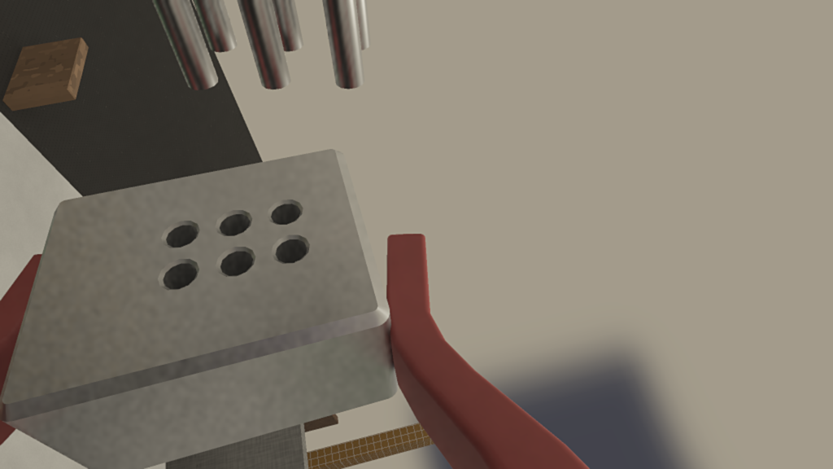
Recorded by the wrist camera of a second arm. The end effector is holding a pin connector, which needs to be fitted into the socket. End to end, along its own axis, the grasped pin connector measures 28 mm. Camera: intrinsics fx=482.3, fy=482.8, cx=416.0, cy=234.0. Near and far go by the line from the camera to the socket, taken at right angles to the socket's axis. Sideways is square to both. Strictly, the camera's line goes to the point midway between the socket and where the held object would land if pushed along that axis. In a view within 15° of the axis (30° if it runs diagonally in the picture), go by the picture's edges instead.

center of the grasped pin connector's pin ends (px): (283, 62)
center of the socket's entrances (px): (234, 241)
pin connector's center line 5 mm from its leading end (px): (272, 18)
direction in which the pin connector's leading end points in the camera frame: [0.02, 0.66, 0.75]
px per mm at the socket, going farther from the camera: 4.7
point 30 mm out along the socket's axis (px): (148, 55)
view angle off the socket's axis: 45 degrees
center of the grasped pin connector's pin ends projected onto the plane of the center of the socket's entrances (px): (323, 224)

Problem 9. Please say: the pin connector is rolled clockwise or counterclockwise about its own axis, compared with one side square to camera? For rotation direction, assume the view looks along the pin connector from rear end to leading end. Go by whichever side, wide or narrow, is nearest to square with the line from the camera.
clockwise

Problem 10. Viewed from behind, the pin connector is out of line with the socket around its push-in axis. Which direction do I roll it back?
Counterclockwise

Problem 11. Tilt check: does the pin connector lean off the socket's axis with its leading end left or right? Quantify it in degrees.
0 degrees
